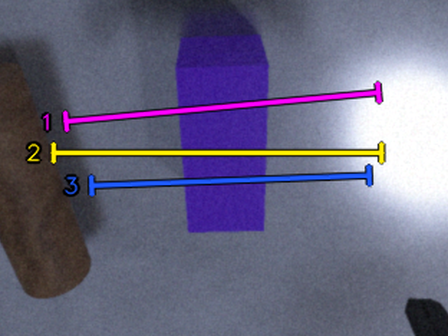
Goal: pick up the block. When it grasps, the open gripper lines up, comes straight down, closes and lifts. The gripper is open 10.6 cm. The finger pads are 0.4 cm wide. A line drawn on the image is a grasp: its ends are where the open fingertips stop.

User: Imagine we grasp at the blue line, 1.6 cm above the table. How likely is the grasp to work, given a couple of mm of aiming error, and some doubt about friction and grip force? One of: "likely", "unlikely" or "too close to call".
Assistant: likely
